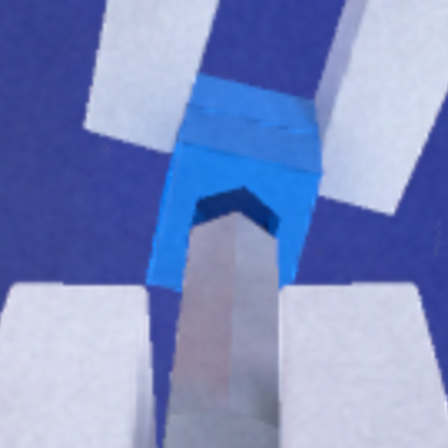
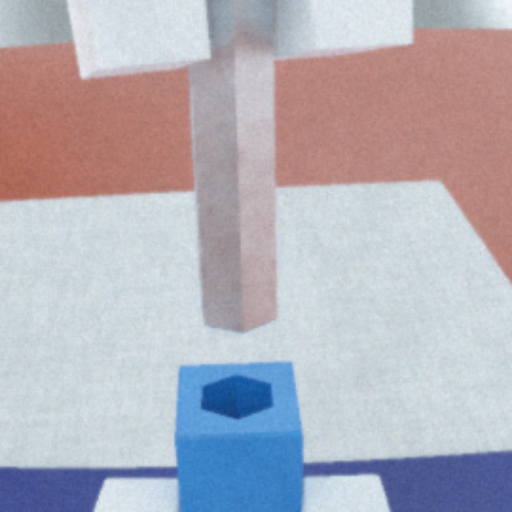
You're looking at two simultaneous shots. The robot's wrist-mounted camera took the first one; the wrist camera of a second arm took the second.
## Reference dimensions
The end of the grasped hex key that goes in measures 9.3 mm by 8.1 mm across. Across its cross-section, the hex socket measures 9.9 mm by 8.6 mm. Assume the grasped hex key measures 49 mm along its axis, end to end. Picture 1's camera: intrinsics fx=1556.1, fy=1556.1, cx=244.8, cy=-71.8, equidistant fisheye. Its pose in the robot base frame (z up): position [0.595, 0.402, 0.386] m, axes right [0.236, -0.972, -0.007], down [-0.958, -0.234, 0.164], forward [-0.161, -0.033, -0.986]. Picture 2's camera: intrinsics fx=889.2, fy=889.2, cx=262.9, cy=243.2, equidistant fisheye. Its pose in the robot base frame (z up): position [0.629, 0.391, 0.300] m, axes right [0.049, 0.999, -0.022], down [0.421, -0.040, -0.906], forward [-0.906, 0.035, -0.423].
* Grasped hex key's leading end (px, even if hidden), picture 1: [230, 255]
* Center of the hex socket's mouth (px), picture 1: [233, 230]
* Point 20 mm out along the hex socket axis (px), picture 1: [229, 311]
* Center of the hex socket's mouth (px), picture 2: [237, 396]
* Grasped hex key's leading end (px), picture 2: [238, 315]
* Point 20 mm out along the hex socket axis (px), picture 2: [230, 245]
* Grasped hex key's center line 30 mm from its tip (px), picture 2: [229, 49]
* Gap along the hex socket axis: 12.4 mm
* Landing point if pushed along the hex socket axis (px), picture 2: [242, 406]
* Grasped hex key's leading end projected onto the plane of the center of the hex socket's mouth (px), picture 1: [233, 209]
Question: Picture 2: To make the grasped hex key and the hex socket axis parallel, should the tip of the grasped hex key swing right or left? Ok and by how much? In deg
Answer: 0 degrees
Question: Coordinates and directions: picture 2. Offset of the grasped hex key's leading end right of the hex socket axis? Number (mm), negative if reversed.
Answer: 0.6
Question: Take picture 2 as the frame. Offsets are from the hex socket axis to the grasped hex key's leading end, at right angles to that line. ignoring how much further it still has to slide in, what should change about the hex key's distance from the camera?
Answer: make it farther
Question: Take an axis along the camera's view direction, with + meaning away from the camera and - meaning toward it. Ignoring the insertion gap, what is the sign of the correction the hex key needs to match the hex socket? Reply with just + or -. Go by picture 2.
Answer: +
